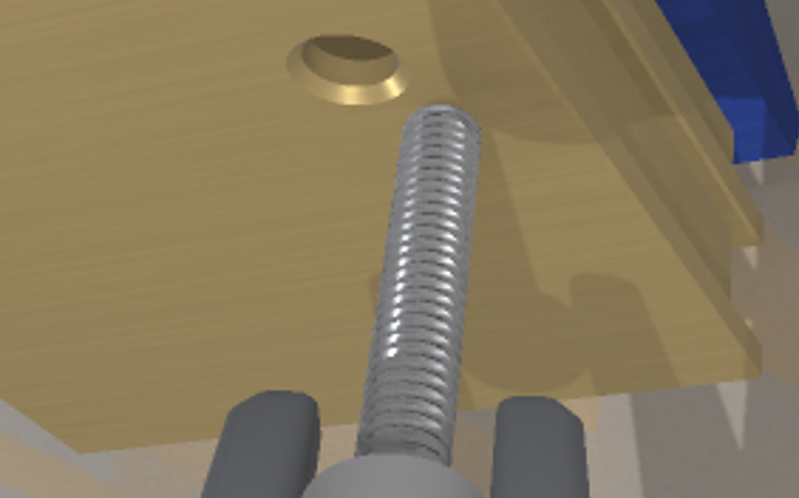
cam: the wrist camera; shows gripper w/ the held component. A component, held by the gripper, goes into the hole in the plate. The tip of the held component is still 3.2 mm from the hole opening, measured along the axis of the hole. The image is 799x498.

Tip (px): (442, 133)
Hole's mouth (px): (348, 70)
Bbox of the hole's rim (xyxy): [300, 43, 396, 97]
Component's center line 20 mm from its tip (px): (419, 324)
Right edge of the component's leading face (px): (480, 138)
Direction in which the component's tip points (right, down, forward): [0.05, -0.60, 0.80]
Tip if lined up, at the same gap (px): (342, 106)
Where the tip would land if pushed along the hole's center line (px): (446, 97)
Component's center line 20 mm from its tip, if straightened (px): (414, 382)
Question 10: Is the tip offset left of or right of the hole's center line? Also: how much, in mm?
7.4 mm right
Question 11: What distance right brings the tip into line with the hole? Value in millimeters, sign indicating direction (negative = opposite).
-7.4
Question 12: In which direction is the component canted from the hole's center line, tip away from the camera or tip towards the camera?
Away
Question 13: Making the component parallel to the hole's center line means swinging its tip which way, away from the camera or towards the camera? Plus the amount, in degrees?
19° towards
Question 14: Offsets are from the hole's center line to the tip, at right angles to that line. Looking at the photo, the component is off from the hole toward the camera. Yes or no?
No
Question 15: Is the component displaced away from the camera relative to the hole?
Yes
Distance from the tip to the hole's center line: 7.6 mm
